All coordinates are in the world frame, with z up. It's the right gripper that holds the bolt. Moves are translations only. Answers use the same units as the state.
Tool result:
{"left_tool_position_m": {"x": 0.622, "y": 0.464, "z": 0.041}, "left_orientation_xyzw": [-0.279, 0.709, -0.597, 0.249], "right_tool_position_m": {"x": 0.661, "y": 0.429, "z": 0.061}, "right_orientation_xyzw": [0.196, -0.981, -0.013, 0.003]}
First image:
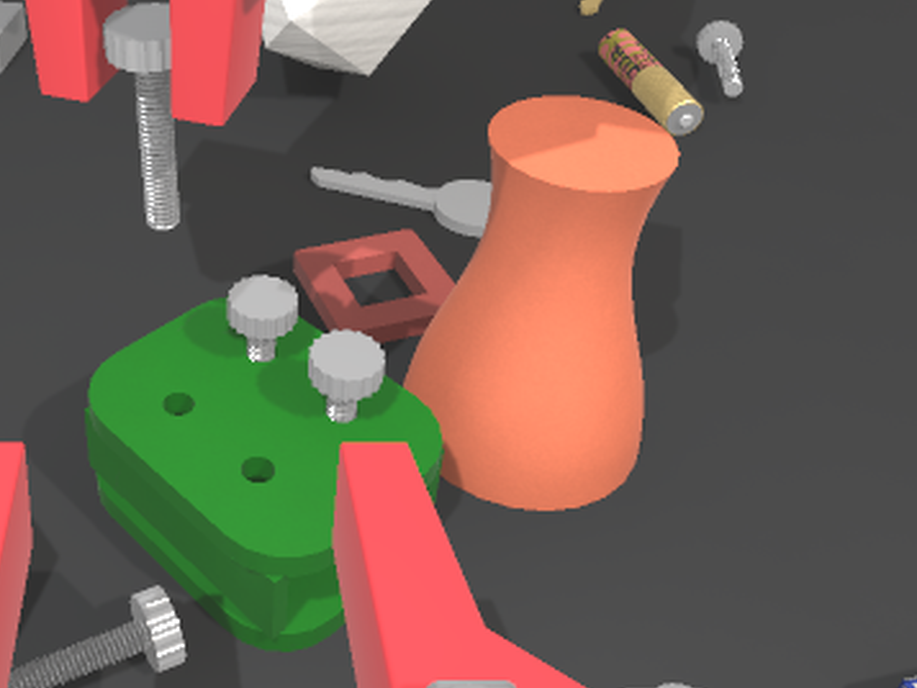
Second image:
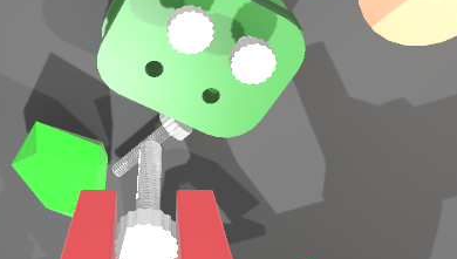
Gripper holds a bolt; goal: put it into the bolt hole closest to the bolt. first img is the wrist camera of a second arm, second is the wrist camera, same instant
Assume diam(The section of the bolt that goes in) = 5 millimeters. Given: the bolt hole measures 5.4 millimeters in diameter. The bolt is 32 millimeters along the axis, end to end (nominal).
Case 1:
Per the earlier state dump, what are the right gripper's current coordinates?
{"x": 0.661, "y": 0.429, "z": 0.061}

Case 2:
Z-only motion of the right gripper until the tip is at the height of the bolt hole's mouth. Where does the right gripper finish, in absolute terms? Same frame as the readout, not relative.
{"x": 0.661, "y": 0.429, "z": 0.023}
